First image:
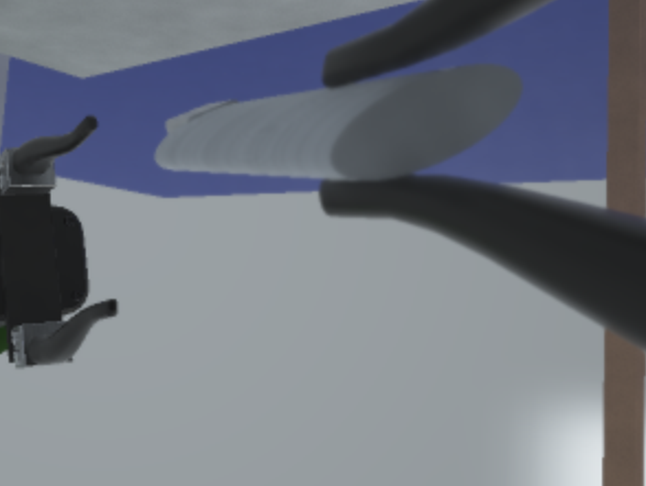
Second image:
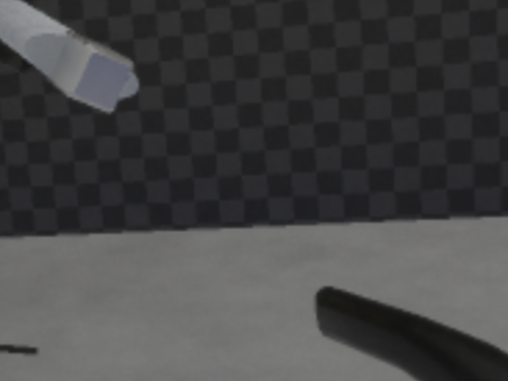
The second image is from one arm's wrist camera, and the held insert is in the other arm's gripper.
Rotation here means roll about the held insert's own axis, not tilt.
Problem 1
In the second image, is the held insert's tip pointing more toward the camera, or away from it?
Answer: toward

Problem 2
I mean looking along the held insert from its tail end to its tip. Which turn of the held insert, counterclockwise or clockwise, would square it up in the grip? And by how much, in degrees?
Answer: clockwise, 24°
